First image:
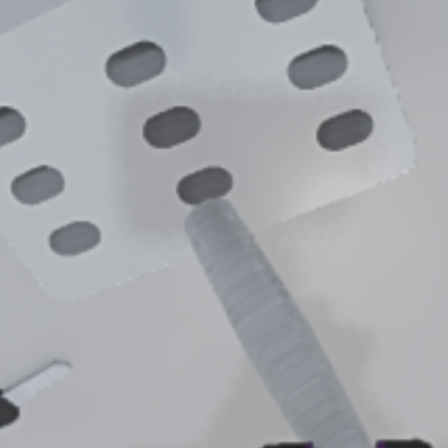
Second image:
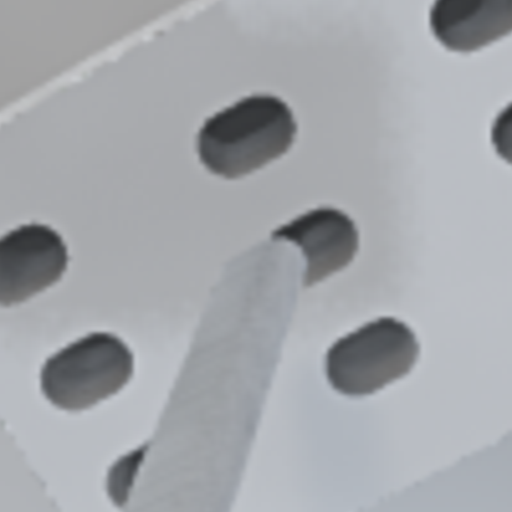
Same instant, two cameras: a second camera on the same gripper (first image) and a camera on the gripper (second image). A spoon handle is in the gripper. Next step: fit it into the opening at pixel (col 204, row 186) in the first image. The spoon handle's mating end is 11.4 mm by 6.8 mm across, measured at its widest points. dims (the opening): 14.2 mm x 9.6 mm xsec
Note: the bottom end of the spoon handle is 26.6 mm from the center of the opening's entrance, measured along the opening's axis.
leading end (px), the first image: (204, 211)
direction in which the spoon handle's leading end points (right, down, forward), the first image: [-0.22, -0.44, 0.87]
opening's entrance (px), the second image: (246, 136)
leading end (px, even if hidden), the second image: (267, 258)
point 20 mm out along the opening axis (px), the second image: (250, 158)
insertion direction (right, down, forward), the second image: [0.00, -0.39, 0.92]
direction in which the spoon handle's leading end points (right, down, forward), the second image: [0.18, -0.58, 0.80]
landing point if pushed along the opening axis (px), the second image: (260, 217)
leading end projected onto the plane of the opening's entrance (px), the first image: (200, 145)
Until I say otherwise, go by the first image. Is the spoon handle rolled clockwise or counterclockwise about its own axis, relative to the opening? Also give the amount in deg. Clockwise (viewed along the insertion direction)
3.5° counterclockwise
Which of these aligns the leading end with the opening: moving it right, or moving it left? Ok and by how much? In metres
0.001 m right
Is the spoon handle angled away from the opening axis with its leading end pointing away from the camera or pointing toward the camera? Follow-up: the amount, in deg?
11.1° away
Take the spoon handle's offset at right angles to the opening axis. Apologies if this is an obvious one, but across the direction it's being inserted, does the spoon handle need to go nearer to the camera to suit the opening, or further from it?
further
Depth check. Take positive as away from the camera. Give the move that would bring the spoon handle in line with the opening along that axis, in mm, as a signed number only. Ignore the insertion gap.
+12
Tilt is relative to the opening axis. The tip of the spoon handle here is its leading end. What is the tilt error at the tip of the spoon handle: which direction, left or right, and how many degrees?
Left, 12.0°
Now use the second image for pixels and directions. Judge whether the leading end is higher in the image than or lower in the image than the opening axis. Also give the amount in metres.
0.011 m lower
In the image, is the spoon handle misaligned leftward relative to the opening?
No
